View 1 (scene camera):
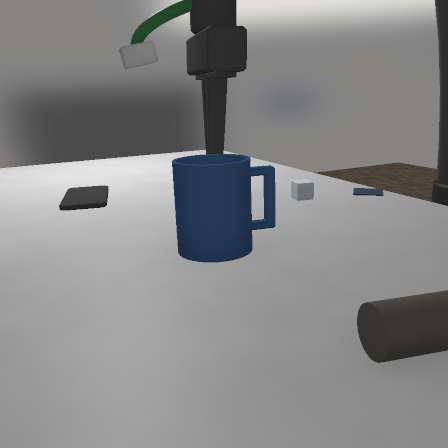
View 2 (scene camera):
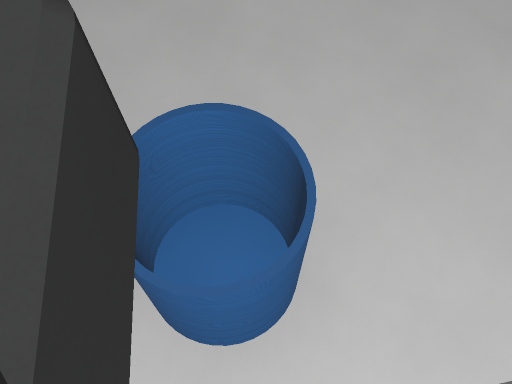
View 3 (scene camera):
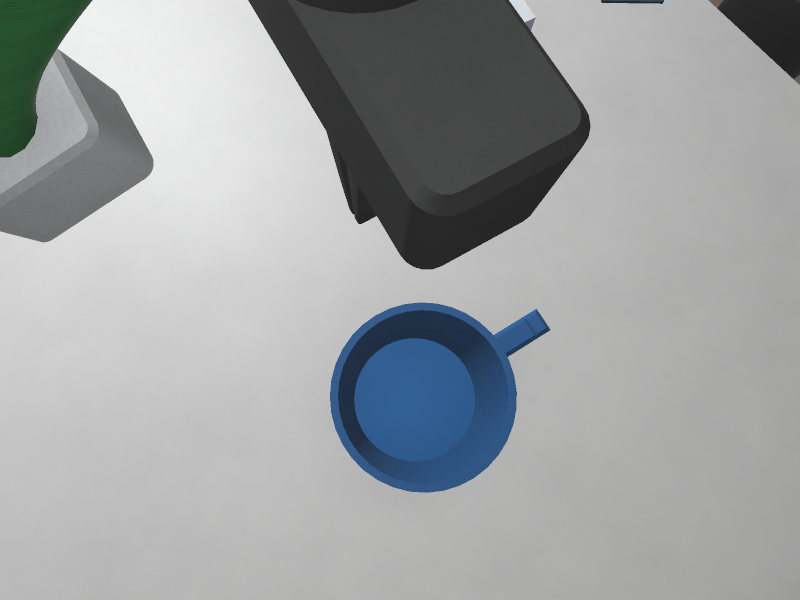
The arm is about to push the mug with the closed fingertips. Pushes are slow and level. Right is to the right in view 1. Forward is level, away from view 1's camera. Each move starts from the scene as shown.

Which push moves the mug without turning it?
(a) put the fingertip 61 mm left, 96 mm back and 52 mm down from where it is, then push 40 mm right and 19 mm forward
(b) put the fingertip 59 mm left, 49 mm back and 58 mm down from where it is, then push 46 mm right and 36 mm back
(b)

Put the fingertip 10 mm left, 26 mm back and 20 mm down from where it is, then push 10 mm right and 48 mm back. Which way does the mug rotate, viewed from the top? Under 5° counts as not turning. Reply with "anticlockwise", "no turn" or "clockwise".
no turn

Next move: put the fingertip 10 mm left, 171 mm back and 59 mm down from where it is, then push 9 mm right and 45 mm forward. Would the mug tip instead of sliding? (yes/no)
no
